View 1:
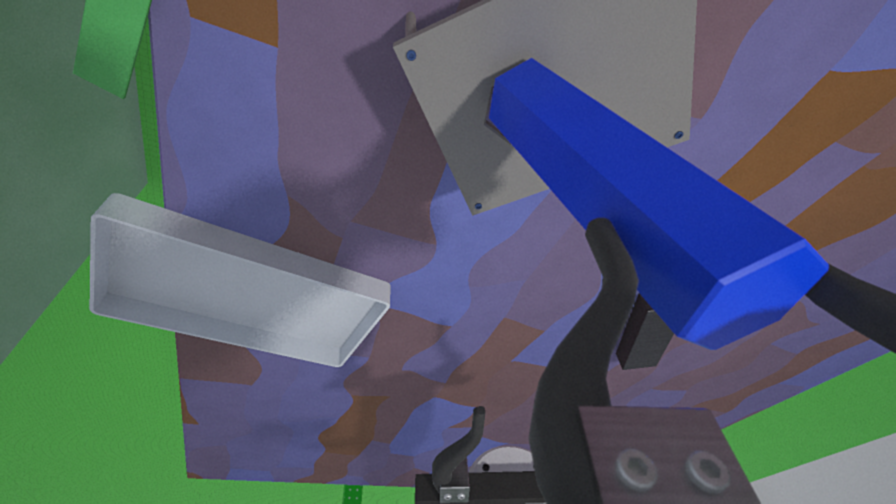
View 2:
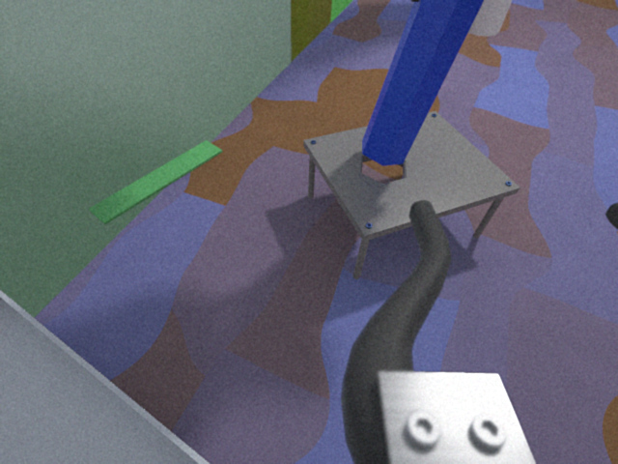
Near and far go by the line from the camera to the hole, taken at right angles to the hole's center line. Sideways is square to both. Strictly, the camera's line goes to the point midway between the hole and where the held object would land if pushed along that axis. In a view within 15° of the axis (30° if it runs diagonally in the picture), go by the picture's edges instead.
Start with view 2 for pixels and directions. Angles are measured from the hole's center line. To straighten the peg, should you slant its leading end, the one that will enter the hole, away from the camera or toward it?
away
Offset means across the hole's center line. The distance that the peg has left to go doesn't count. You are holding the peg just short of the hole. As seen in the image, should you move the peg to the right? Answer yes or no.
Yes
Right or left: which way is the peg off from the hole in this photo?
It's off to the left.
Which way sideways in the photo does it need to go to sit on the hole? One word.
right
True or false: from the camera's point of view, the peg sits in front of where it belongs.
False
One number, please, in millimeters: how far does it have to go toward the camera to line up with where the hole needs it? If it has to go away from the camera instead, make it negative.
+7.1 mm
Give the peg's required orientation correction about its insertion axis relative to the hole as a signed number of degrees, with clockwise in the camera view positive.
2°
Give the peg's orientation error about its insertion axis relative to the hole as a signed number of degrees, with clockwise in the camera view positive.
-2°
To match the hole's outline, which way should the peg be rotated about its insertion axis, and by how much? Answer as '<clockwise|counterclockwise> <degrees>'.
clockwise 2
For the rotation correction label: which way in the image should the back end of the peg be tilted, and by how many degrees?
Left, 9°
